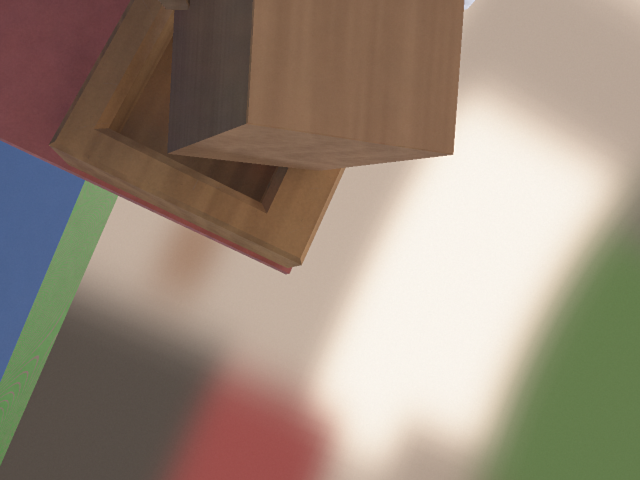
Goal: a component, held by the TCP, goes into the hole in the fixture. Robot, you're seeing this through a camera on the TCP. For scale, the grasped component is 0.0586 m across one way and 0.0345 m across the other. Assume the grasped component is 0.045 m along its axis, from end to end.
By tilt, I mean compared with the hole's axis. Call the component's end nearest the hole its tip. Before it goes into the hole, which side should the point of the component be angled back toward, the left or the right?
It should be angled back toward the right.
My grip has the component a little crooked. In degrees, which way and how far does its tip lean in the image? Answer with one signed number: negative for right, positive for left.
16°
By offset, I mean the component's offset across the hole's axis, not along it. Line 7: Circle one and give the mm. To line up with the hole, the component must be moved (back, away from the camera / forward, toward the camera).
Forward, toward the camera, 2 mm
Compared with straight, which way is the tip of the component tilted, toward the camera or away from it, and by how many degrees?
Away from the camera, 5°
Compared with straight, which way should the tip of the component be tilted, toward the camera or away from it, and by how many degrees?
Toward the camera, 5°
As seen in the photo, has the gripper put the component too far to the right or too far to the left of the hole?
It has put it too far to the right.
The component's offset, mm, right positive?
1 mm
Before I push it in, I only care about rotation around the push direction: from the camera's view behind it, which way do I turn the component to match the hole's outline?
Clockwise
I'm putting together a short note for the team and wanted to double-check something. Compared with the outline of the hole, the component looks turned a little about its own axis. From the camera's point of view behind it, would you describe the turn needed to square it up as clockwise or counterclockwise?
Clockwise
